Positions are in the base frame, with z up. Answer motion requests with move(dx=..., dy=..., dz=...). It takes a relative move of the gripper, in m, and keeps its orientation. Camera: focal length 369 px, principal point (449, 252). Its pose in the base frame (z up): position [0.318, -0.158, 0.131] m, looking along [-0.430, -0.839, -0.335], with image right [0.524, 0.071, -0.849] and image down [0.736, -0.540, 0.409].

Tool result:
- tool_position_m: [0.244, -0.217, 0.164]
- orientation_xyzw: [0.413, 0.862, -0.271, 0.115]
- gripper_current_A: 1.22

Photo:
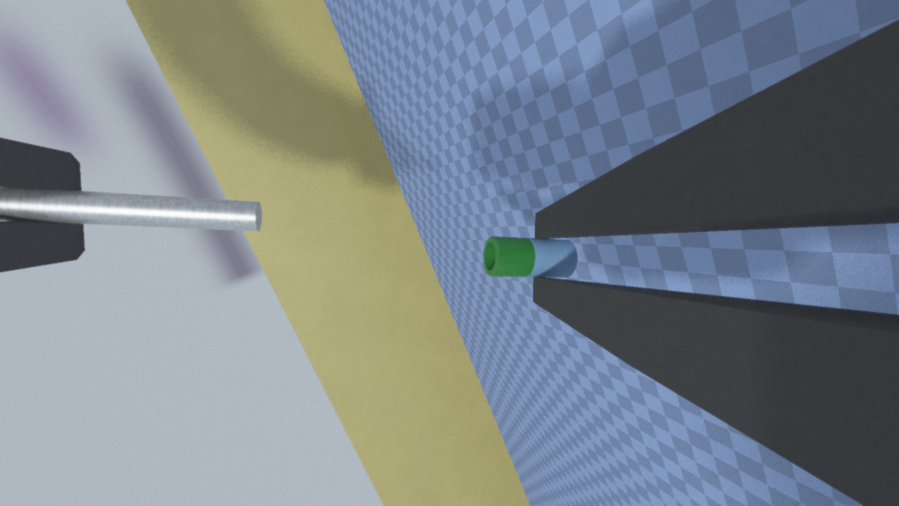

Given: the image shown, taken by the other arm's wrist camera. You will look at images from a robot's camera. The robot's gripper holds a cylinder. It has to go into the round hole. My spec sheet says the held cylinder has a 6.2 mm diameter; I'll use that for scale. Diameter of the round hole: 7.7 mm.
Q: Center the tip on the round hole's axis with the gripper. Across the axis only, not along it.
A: move(dx=0.000, dy=-0.010, dz=0.002)
